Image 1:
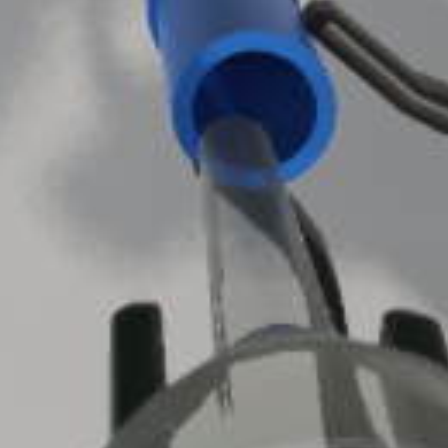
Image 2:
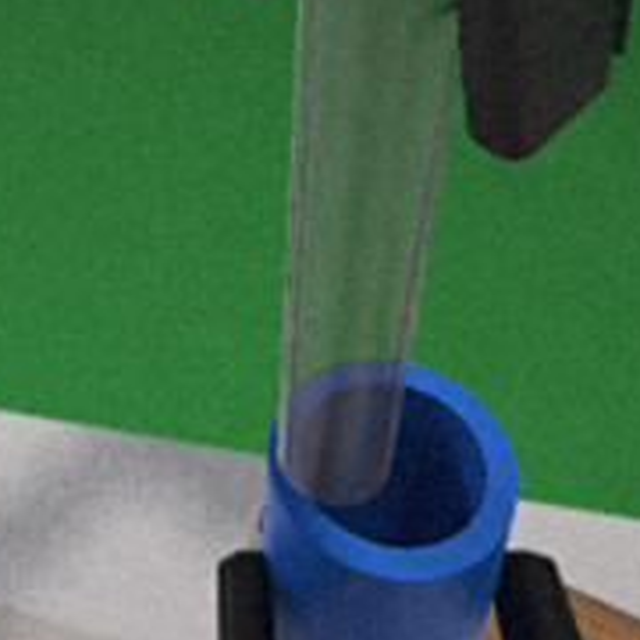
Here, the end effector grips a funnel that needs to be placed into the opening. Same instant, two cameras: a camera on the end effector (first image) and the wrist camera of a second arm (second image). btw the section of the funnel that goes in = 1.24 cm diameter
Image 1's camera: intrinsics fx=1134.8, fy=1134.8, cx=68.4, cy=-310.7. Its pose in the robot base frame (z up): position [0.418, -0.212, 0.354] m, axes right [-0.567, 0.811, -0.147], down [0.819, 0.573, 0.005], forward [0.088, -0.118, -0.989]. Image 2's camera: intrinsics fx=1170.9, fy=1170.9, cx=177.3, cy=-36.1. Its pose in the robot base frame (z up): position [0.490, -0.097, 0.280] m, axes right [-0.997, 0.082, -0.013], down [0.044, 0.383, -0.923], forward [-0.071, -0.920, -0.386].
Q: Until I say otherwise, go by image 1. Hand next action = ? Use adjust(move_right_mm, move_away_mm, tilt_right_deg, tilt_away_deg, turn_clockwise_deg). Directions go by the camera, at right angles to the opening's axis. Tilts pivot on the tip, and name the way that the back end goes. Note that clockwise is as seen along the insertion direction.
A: adjust(4.0, -4.0, 1, 3, 0)

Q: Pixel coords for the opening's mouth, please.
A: [254, 110]

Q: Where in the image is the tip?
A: [235, 151]

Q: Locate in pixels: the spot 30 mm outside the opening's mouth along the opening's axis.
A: [294, 236]

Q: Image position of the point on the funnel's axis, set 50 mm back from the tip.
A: [285, 395]

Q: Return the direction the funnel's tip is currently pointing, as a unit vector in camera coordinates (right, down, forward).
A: [0.05, -0.04, 1.00]

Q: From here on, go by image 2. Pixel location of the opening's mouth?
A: [391, 459]

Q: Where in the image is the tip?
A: [333, 457]

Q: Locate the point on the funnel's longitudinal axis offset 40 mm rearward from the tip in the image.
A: [376, 87]

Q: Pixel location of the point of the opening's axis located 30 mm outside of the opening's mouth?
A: [429, 218]

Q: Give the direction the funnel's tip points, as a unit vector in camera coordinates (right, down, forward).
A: [-0.02, 0.88, 0.47]

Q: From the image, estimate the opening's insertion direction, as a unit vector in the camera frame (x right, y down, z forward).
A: [0.00, 0.85, 0.53]

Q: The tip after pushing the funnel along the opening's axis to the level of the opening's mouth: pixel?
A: [331, 469]

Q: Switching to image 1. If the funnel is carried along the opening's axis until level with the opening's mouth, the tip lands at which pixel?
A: [233, 144]
